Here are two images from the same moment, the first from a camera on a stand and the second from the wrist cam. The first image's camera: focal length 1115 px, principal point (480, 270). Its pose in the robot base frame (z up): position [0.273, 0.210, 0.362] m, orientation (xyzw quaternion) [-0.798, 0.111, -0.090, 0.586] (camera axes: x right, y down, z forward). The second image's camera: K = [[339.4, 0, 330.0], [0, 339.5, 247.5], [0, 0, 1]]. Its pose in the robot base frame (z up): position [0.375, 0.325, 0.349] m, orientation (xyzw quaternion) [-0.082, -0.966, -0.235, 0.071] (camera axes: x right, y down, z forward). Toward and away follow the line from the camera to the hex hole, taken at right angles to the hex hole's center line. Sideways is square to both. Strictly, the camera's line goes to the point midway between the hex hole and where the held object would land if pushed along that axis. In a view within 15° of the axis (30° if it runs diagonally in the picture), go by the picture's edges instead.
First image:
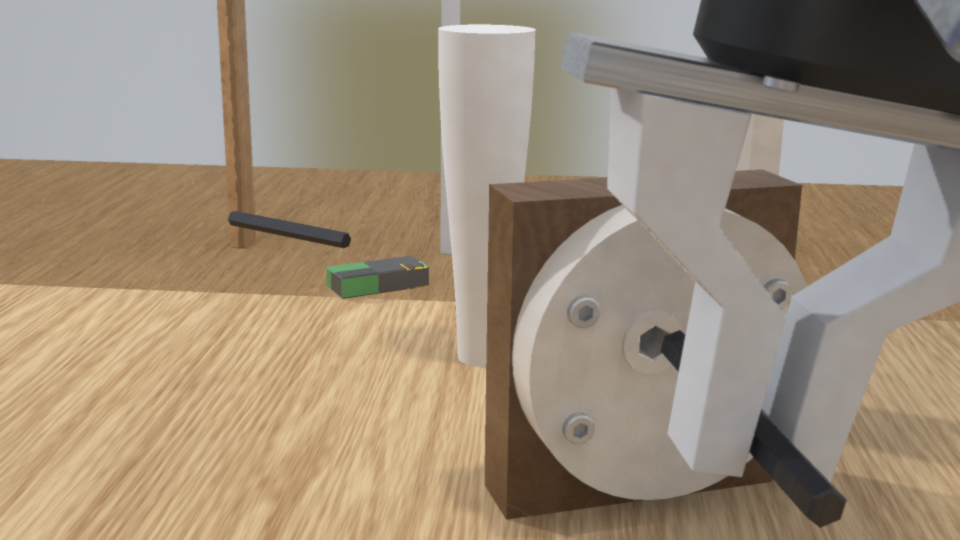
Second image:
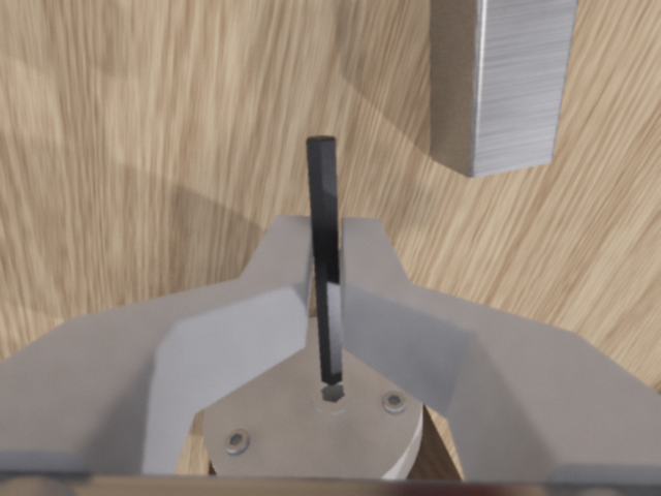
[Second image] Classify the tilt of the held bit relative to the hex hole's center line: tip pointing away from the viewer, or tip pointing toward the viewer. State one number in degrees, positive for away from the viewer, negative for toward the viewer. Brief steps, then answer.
If it were straight, the held bit would be seen about 42° from end-on
It's seen about 43° from end-on
Its back end leans 43 - 42 = 1° away from the viewer, so its tip points toward the viewer
So: -1

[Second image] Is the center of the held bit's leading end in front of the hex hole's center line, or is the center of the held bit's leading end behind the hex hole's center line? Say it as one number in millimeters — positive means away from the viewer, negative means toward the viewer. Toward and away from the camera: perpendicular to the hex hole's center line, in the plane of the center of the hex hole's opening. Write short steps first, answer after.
The second image: tip at (332, 377), hex hole at (333, 391)
The first image: tip at (675, 344), hex hole at (654, 343)
Let g be the gap along the axis, d the offset away from the second image's camera, and s the offset to the right in the second image
s ≈ 0.5 mm
In the second image it looks 3.6 mm out along the axis: 0.64 g + 0.77 d = 3.6
In the first image it looks -2.4 mm across the axis (down is positive): 0.78 d + 0.62 s = -2.4
Solving: g = 9.8 mm, d = -3.5 mm
So: -3.5

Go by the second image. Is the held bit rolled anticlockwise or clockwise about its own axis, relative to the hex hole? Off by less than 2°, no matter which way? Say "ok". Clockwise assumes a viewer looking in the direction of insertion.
Clockwise
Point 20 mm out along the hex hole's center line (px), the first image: (698, 378)
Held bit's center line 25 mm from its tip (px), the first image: (723, 396)
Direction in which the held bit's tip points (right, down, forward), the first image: [-0.19, -0.32, 0.93]
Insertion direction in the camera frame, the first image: [-0.29, -0.29, 0.91]
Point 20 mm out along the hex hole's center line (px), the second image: (323, 342)
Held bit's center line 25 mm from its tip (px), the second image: (328, 303)
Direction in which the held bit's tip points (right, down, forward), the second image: [0.04, 0.90, 0.43]
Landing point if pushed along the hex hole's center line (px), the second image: (336, 401)
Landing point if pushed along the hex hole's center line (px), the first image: (654, 328)

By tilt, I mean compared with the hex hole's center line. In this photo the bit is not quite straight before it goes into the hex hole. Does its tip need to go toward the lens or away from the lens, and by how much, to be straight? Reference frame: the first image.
Toward the lens, 4°
